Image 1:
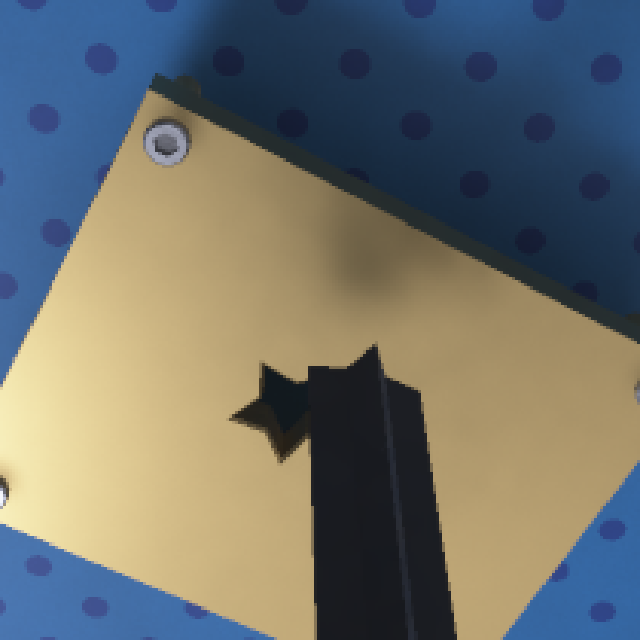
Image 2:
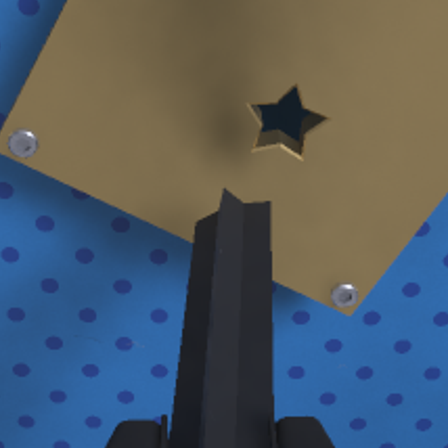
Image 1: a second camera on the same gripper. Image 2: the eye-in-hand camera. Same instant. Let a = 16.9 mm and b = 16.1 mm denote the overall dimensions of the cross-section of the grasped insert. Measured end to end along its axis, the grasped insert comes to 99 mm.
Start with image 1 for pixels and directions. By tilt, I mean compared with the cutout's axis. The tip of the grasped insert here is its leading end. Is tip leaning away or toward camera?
toward
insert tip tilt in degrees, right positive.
-3
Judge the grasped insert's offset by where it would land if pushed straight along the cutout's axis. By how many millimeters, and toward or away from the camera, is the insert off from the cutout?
15 mm toward the camera.
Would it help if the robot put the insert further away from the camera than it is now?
Yes
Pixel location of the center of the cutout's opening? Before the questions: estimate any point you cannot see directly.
(290, 412)
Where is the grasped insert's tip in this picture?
(358, 393)
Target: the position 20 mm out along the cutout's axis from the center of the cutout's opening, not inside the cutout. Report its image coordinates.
(283, 481)
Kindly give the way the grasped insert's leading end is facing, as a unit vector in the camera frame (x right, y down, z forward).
[-0.07, -0.54, 0.84]
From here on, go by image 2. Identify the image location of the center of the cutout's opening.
(285, 124)
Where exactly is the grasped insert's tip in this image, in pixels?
(237, 222)
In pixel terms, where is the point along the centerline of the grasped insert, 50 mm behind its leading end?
(230, 367)
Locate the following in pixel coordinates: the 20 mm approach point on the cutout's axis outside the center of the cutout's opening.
(293, 166)
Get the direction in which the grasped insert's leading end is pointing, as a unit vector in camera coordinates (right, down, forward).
[0.04, -0.47, 0.88]
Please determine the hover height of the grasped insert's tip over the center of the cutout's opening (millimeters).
19 mm
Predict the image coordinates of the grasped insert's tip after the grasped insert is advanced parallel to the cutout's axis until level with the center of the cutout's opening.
(234, 180)
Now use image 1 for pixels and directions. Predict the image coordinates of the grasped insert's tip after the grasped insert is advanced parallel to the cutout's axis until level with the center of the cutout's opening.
(359, 333)
